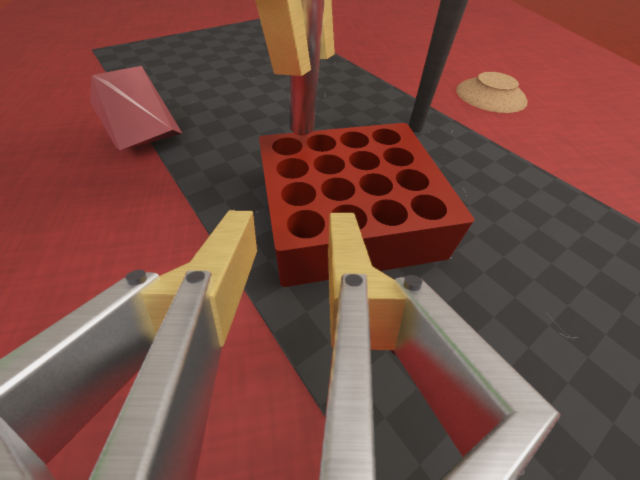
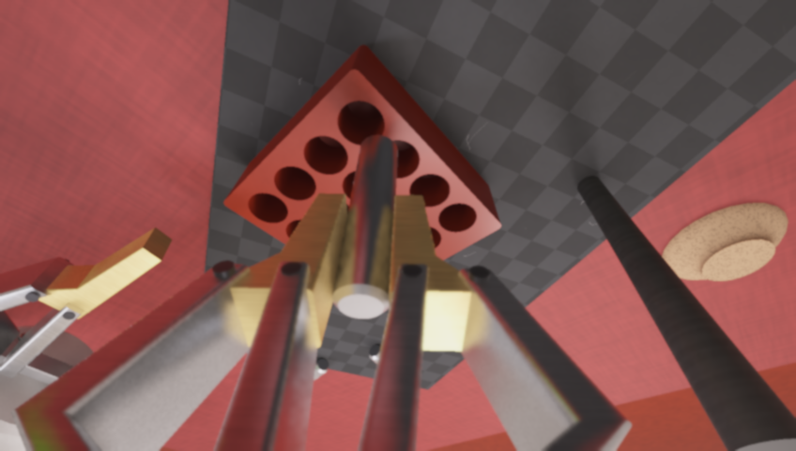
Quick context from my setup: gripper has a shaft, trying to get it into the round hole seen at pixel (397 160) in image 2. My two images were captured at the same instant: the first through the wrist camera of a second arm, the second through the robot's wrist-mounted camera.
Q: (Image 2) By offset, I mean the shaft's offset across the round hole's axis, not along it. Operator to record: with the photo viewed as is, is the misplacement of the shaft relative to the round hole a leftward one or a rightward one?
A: Leftward

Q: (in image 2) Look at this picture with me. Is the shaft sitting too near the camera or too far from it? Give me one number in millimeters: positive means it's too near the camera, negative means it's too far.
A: +10.8 mm

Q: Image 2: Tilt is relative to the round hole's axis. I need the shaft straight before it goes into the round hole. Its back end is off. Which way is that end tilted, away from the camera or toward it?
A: Away from the camera.

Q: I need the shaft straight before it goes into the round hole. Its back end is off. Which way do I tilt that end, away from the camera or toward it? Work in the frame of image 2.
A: Toward the camera.
